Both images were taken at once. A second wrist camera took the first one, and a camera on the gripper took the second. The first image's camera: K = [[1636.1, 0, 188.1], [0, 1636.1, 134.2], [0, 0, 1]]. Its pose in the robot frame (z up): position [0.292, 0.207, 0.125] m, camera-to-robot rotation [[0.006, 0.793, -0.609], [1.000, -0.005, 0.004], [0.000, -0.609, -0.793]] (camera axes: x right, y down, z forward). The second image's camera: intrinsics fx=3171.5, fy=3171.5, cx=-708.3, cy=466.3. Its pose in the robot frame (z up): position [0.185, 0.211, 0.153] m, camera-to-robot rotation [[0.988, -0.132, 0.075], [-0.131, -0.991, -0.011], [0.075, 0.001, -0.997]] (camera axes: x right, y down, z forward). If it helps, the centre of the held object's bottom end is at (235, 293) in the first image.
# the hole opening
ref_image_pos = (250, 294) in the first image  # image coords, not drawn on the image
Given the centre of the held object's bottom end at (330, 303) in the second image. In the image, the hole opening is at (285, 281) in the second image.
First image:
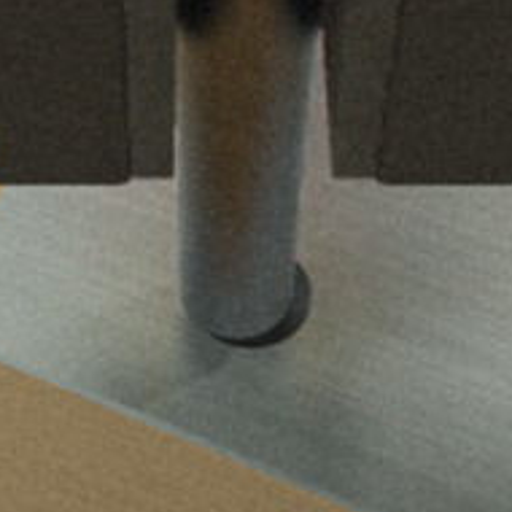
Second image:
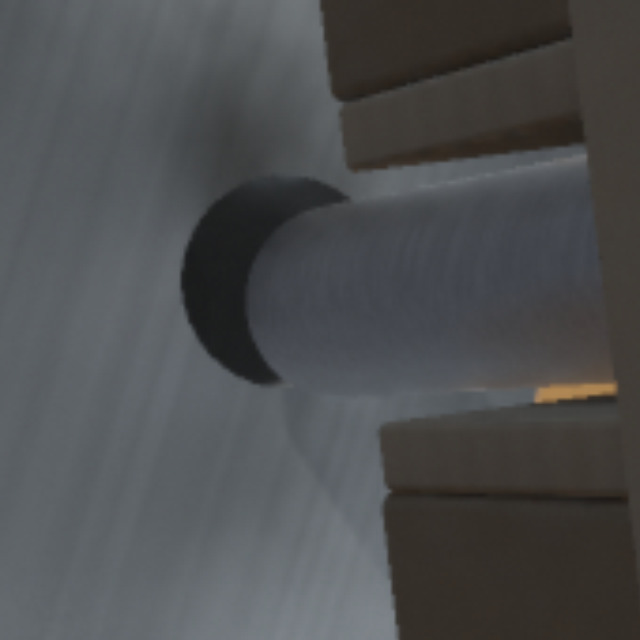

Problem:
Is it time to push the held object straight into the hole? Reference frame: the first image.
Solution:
No. Swing the held object's tail end 3° away from the viewer, pivoting on its tip. Shift the held object 0.0010 m to the right and 0.0011 m away from the viewer. Then slide it straight in.
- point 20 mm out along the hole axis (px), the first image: (260, 108)
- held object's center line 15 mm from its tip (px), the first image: (241, 165)
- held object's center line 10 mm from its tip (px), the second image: (455, 287)
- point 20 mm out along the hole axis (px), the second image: (521, 246)
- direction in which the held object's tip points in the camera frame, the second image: [-0.12, 0.01, 0.99]
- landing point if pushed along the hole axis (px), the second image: (312, 305)
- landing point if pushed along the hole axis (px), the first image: (234, 306)
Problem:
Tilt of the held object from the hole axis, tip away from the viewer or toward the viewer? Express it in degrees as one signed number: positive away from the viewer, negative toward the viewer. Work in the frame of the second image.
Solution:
-3
